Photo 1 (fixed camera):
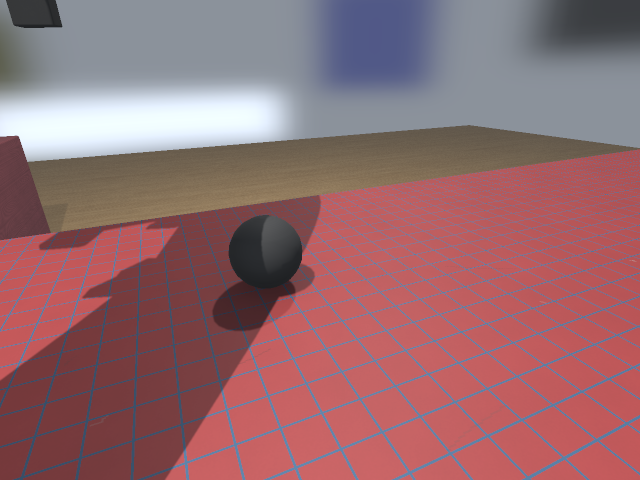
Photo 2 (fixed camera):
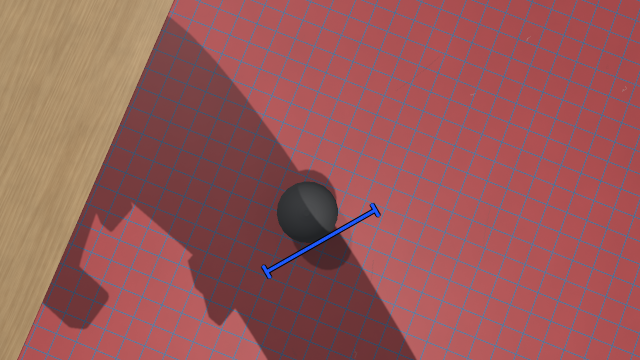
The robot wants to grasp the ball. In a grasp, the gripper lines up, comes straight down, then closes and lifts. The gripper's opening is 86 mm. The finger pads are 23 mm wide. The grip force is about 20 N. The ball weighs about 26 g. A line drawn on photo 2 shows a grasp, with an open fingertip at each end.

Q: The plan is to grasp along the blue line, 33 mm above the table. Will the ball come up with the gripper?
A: No
